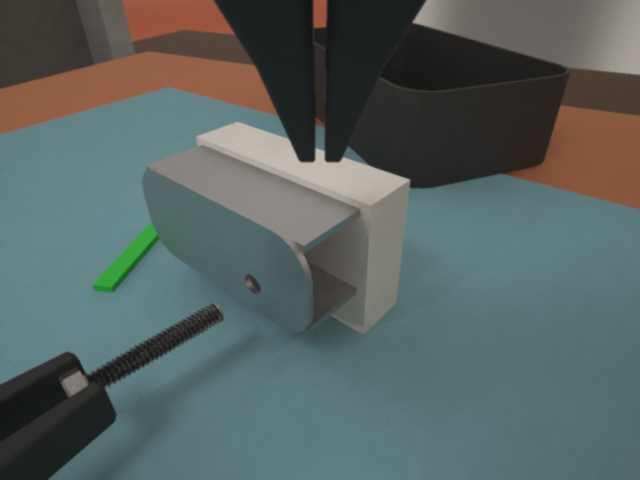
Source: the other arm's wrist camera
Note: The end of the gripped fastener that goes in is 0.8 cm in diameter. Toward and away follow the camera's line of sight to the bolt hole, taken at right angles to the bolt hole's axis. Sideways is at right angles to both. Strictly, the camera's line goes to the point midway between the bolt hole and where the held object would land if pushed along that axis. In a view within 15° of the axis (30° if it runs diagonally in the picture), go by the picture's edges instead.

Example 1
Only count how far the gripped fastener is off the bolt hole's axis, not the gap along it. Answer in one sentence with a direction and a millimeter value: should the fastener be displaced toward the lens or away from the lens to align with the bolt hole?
It should be displaced 1 mm toward the lens.

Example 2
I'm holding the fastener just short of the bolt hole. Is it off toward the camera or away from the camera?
It's off away from the camera.

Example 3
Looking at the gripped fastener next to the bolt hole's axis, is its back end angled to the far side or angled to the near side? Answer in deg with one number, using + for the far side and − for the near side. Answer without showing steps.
4

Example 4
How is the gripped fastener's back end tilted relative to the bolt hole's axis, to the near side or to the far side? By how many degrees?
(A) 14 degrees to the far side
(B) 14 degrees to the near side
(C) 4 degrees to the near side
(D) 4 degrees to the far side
D

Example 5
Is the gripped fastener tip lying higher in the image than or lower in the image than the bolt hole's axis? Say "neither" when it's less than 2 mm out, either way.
neither

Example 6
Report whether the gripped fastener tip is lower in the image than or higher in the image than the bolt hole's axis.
Lower

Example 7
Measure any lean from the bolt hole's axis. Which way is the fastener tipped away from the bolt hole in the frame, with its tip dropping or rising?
dropping

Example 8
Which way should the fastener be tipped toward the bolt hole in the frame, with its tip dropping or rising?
rising
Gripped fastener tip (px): (218, 311)
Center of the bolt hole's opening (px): (252, 284)
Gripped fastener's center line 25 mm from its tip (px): (153, 348)
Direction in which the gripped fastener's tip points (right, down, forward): [0.73, -0.40, 0.55]
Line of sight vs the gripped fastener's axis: 72 degrees
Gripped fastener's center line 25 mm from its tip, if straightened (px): (157, 352)
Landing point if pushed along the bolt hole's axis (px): (253, 288)
